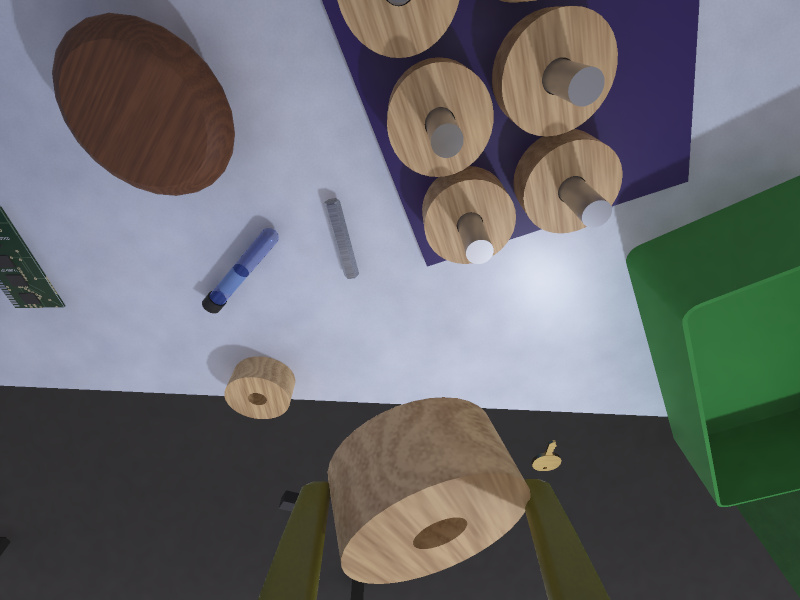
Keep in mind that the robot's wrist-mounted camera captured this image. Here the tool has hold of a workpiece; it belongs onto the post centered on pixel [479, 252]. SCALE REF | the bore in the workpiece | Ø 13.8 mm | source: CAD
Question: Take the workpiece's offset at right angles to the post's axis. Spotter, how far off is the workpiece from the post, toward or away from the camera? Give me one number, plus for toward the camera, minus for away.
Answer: -4 mm
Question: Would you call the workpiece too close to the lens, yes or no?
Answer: No
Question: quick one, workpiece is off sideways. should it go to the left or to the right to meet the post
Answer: to the right
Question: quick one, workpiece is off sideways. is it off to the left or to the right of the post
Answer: to the left
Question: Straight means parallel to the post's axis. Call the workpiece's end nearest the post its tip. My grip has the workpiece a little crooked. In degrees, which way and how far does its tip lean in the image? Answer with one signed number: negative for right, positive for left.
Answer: 15°
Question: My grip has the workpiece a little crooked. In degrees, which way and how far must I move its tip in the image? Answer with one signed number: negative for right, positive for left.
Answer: -15°
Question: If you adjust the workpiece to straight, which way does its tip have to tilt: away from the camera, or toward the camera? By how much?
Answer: Away from the camera, 4 degrees
